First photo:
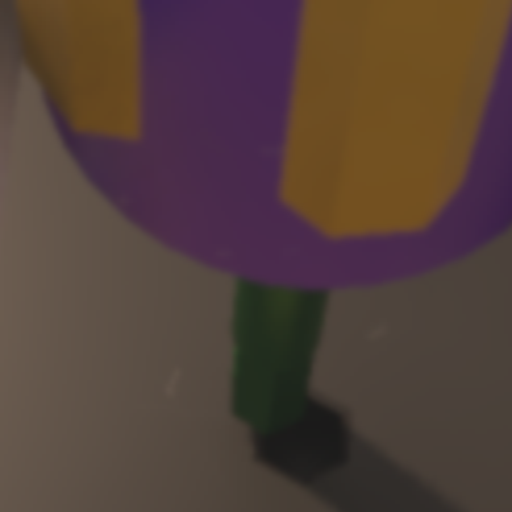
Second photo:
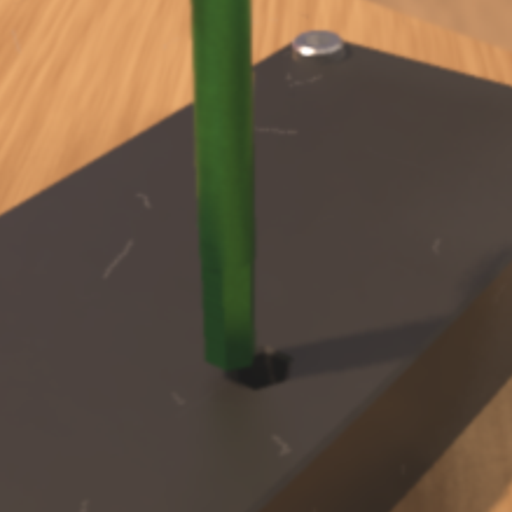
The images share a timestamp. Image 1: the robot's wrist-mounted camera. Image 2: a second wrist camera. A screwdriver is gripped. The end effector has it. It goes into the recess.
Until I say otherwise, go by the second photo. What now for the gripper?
Swing the screwdriver's back end 2° left and 3° towards the camera, pivoting on its lower end. Move the screwdriver 2 mm right. Then push it straight in.
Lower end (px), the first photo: (267,398)
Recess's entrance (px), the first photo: (302,434)
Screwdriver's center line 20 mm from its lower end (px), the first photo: (287,248)
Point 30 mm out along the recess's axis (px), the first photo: (294,202)
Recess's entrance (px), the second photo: (260,367)
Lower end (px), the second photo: (230,358)
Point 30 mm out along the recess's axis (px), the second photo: (238,40)
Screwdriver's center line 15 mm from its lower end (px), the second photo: (226,199)
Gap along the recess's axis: 2 mm
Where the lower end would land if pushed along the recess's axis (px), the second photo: (231,372)
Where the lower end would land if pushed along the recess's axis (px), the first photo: (267,407)

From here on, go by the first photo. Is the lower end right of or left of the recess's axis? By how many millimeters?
2 mm left
